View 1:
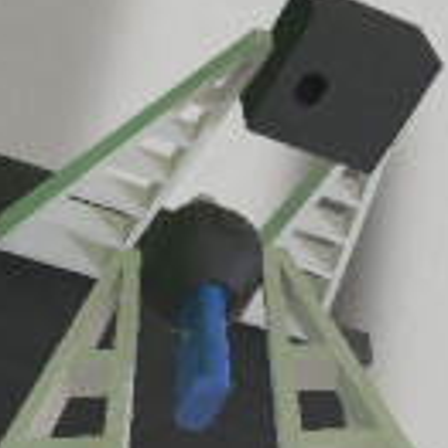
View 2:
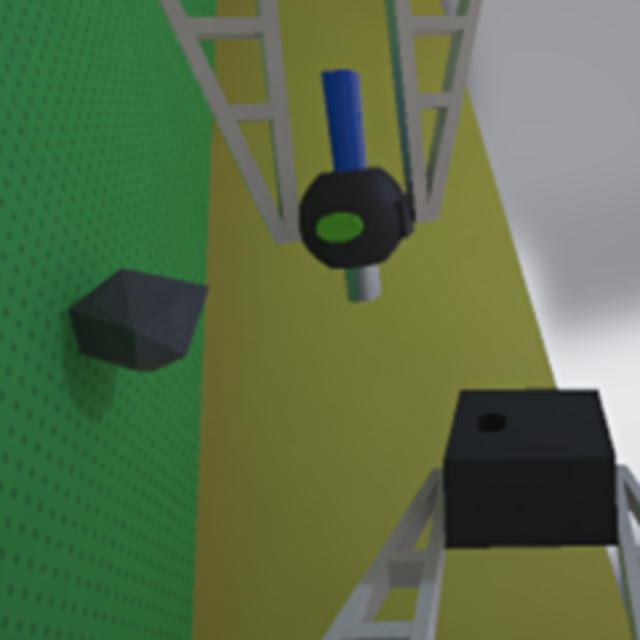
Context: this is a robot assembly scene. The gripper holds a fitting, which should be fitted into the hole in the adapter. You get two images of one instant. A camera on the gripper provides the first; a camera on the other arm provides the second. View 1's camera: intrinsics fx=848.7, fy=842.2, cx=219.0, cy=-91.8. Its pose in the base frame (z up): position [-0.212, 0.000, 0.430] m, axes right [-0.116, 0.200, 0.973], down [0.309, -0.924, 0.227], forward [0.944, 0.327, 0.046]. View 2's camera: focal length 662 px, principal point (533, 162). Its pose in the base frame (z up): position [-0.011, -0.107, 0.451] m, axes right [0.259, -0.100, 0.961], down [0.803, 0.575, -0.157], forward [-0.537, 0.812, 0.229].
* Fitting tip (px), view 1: (200, 210)
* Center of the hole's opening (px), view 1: (310, 90)
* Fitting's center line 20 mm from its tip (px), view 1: (201, 298)
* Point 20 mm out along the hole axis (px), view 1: (331, 152)
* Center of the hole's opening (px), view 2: (490, 422)
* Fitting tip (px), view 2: (364, 297)
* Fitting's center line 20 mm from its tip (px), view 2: (351, 179)
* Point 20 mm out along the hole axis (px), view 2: (489, 320)
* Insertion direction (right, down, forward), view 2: [0.01, 1.00, 0.07]
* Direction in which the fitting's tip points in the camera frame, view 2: [0.10, 0.99, 0.04]
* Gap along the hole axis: 29 mm
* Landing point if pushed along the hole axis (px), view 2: (368, 461)
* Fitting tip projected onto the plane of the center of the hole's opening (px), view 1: (190, 110)
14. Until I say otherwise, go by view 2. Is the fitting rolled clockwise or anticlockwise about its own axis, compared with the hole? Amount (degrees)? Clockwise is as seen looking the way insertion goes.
Anticlockwise, 0.8 deg
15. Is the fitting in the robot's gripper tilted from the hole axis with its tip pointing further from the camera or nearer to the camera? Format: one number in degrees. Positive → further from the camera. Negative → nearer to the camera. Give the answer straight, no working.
-2.3
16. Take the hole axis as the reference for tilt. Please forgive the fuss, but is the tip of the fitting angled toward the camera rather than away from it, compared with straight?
Yes
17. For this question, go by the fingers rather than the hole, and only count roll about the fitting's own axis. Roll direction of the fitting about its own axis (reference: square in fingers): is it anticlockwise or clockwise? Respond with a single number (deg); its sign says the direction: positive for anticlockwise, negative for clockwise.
-25.7
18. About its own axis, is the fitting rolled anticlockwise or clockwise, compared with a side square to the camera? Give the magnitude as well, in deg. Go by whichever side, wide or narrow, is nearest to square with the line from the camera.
Hard to tell from this view: somewhere between 40.0 deg clockwise and 11.0 deg clockwise. I'd look again from closer, or from another side.
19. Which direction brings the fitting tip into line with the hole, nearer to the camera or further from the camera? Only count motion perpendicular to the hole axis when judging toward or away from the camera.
Further
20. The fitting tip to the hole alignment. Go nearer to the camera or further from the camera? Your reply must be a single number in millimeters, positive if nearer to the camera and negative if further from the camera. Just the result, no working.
-11
